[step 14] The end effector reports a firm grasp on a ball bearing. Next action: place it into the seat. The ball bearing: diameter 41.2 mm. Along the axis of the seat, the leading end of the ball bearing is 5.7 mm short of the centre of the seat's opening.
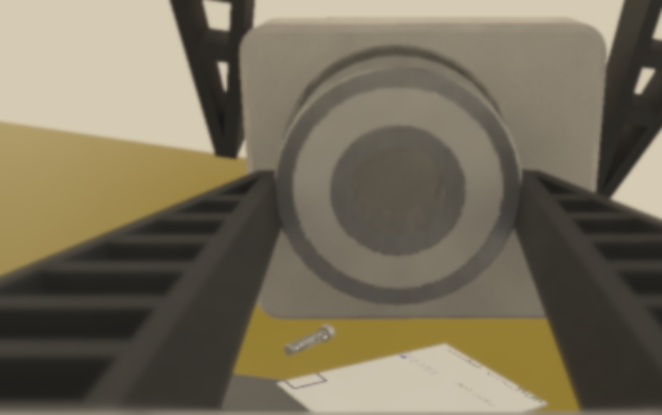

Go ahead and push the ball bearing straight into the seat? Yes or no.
Yes. It's lined up and straight, so guide it straight in.
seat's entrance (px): (395, 161)
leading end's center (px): (397, 170)
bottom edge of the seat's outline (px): (395, 264)
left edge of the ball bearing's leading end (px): (284, 170)
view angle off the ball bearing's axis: 15°
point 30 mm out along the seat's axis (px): (396, 209)
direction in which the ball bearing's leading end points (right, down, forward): [0.00, -0.33, 0.94]
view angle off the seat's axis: 14°
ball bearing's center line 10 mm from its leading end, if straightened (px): (397, 185)
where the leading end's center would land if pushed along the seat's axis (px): (397, 163)
